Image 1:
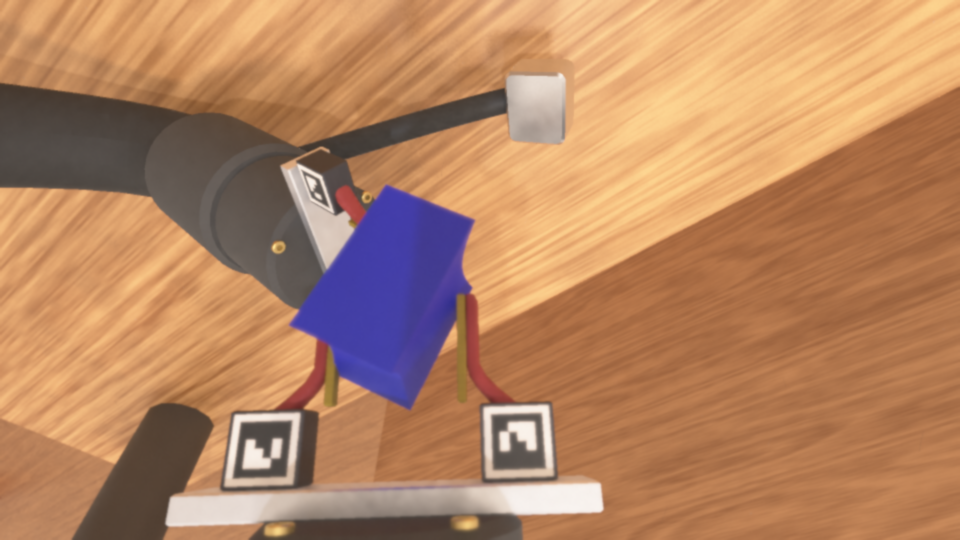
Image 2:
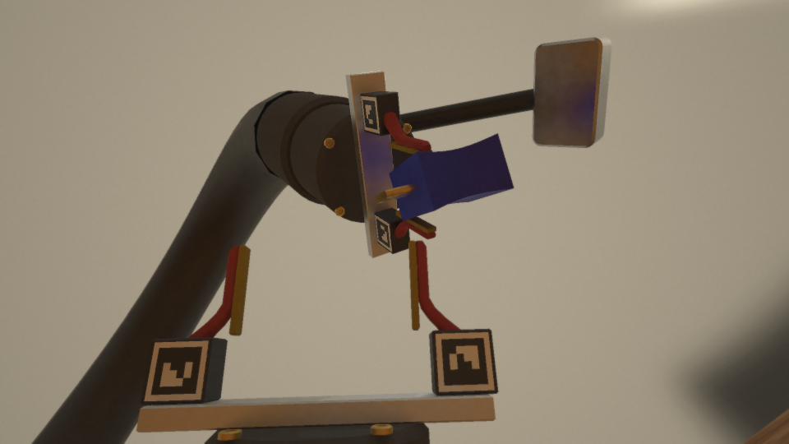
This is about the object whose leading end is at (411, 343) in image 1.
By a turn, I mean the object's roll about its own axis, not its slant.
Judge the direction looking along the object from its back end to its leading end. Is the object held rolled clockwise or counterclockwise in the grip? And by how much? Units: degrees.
26 degrees clockwise
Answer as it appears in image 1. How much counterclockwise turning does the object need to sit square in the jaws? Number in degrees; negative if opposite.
26
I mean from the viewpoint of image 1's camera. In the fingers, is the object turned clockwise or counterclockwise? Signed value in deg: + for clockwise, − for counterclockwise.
26
